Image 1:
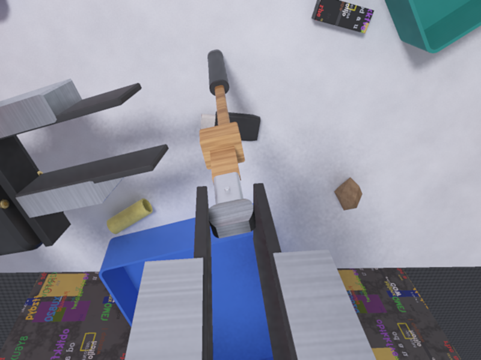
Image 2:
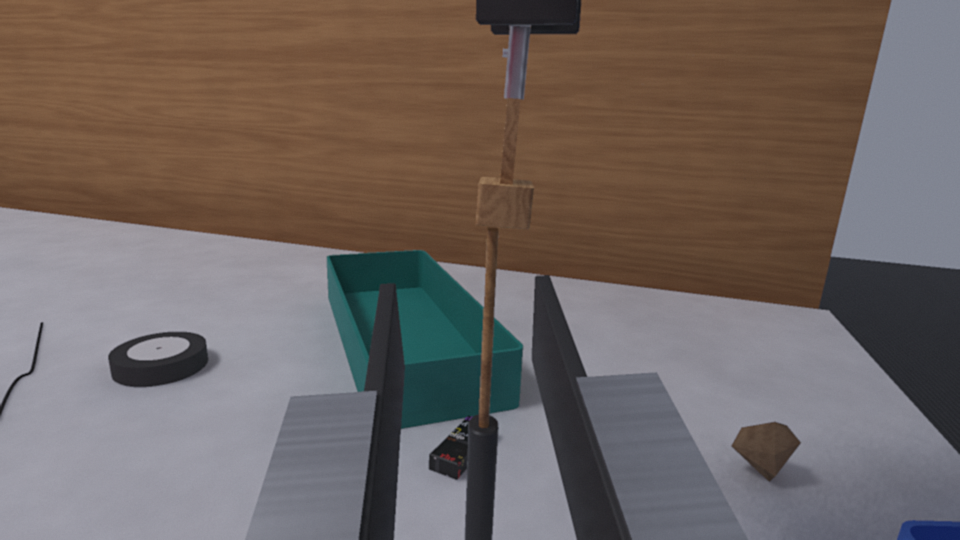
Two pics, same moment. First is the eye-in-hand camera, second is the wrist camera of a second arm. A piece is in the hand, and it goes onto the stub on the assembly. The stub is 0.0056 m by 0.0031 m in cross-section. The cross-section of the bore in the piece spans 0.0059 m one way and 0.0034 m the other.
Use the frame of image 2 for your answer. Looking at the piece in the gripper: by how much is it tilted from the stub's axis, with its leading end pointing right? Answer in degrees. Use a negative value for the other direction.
-2
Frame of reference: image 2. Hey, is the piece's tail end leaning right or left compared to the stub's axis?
Right
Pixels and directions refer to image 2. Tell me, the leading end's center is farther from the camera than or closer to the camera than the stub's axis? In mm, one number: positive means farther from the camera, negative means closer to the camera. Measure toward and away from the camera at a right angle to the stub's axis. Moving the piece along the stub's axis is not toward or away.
-2.4
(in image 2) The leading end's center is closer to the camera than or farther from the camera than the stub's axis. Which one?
Closer
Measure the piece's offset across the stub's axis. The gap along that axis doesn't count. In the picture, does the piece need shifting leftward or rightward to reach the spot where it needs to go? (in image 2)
It needs shifting leftward.
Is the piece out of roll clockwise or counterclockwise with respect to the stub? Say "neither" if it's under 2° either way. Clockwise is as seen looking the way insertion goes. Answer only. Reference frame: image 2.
Clockwise
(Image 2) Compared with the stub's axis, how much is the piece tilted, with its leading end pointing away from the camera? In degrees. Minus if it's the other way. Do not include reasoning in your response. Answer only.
-1
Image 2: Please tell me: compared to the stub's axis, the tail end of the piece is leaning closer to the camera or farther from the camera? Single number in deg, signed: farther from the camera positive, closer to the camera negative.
+1
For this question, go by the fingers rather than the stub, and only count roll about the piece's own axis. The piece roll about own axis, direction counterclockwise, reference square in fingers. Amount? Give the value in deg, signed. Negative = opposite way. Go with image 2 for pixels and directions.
+10
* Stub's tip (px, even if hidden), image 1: [224, 130]
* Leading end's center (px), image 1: [221, 139]
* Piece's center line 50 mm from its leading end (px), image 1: [230, 208]
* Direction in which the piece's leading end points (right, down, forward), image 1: [-0.11, -0.55, 0.83]
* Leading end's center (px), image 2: [502, 221]
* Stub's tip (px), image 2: [492, 229]
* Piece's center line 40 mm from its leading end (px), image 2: [516, 68]
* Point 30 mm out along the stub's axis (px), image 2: [498, 119]
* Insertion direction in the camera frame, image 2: [-0.04, 0.96, 0.29]
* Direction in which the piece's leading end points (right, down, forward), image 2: [-0.08, 0.96, 0.28]
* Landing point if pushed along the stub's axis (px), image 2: [502, 231]
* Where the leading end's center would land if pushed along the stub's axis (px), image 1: [220, 137]
